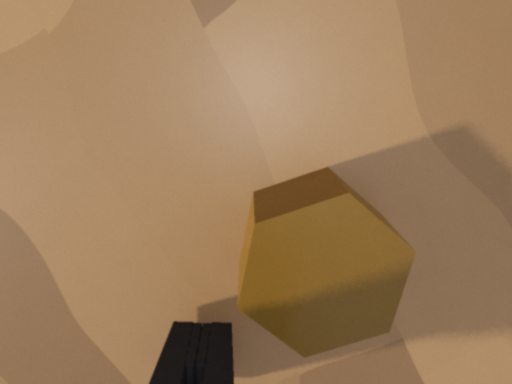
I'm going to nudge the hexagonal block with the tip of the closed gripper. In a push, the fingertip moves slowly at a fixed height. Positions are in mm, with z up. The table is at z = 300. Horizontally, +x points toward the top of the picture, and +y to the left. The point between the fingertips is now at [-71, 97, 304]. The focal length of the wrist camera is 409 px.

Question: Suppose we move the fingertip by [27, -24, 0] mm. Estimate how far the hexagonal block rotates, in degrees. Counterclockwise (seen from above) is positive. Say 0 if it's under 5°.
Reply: 0

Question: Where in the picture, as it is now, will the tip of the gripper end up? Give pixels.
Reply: [290, 269]

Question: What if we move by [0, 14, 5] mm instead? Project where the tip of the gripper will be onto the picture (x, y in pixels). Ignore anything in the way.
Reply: [146, 373]

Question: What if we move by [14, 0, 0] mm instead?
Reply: [200, 313]

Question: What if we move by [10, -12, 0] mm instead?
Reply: [245, 326]
